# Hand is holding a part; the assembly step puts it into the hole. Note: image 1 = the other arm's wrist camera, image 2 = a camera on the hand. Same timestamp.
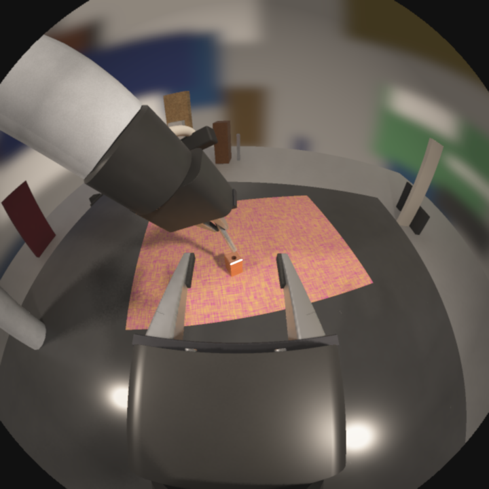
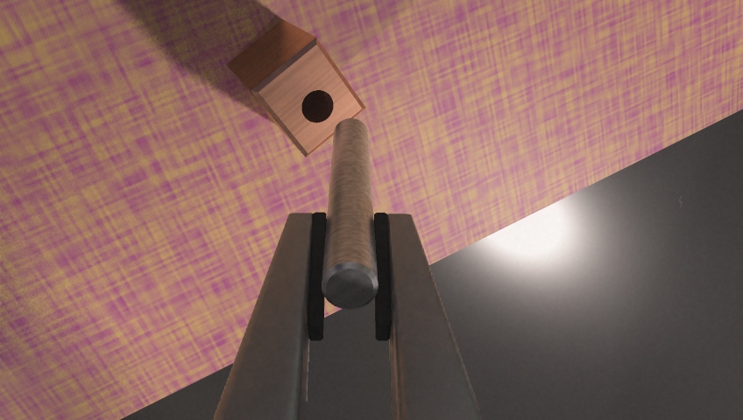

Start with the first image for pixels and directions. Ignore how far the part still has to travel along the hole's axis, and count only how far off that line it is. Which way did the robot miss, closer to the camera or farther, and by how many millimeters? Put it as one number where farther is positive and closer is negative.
-2.2 mm

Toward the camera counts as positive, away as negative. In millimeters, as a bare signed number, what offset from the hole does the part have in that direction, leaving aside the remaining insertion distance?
2.2

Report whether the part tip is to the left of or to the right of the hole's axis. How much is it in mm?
Right, 1.7 mm

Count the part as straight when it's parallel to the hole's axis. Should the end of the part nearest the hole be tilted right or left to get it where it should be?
left

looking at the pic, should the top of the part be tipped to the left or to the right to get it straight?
right

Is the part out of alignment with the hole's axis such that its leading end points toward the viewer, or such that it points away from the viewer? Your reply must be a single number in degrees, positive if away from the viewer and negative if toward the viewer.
-2

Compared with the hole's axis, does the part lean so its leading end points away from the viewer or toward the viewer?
Toward
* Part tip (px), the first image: [234, 250]
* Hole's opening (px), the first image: [233, 257]
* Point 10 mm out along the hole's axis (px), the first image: [233, 253]
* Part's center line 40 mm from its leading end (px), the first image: [223, 231]
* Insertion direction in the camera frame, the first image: [0.01, 0.69, 0.73]
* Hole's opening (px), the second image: [317, 106]
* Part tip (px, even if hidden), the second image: [351, 133]
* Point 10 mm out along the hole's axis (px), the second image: [330, 116]
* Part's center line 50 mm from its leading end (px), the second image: [350, 235]
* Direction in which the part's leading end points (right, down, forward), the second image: [-0.03, -0.45, 0.89]
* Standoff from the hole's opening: 18.9 mm
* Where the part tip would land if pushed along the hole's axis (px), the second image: [325, 112]
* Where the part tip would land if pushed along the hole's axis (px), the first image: [235, 258]

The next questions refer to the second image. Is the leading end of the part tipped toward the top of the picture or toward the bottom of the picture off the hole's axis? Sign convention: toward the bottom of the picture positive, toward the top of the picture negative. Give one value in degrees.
-1
